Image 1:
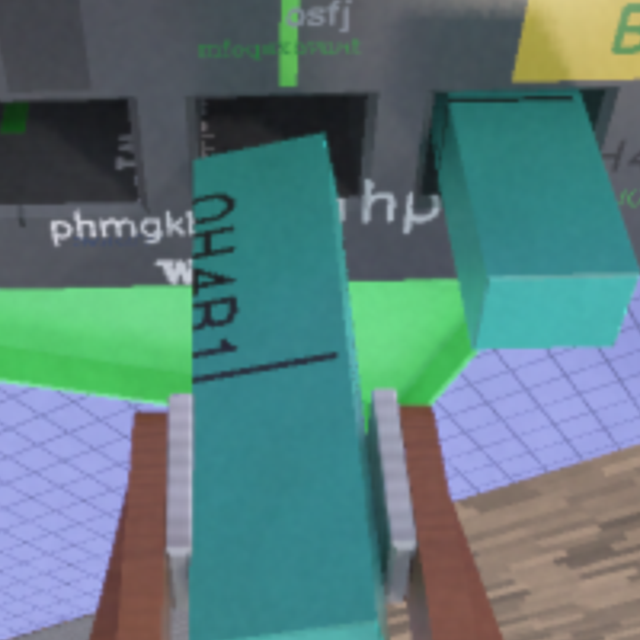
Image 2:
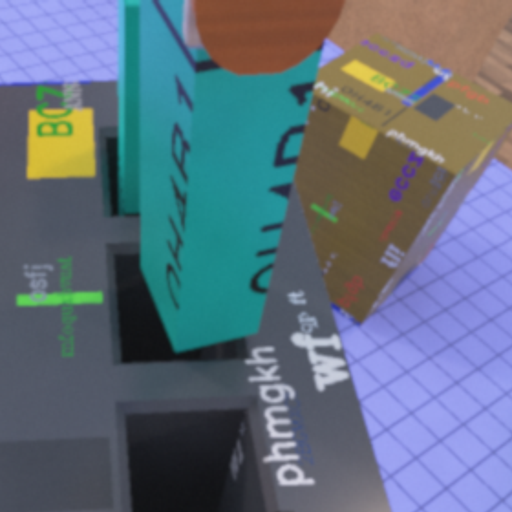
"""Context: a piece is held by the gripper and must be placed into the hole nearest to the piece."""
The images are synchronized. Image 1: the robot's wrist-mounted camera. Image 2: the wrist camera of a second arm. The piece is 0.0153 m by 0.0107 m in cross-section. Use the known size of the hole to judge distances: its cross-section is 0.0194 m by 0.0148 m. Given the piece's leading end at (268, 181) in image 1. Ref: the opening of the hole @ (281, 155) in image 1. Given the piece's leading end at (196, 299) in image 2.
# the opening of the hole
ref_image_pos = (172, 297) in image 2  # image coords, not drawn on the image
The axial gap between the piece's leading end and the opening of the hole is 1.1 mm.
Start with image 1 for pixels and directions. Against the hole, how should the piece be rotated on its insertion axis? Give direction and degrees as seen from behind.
Clockwise 12°
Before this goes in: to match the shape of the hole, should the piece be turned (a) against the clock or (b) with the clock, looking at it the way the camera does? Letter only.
b
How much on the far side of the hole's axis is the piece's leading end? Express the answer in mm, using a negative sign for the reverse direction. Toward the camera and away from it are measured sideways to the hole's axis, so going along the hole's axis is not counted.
2.8
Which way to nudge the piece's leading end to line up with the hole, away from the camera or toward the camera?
Toward
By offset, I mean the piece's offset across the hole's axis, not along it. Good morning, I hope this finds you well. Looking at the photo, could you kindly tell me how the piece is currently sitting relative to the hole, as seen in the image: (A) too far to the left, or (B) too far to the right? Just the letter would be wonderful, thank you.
A
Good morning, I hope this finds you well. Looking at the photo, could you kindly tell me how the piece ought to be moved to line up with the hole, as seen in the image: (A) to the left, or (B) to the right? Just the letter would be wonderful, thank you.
B
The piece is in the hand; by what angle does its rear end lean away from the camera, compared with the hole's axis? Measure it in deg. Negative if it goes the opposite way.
-1
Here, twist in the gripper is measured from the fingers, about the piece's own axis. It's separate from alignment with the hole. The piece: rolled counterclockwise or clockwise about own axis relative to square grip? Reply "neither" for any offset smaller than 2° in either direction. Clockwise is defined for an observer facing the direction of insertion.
Counterclockwise
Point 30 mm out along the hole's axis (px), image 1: (293, 344)
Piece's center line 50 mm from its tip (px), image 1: (287, 528)
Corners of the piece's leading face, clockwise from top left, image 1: (193, 158), (323, 131), (339, 204), (216, 228)
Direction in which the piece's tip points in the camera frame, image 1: [-0.03, -0.77, 0.63]
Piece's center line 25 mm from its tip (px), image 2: (215, 118)
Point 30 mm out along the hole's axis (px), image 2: (194, 69)
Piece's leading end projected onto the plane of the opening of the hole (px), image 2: (195, 305)
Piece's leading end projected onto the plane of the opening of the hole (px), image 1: (267, 175)
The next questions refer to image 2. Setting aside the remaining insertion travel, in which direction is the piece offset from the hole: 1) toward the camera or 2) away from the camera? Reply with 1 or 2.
1
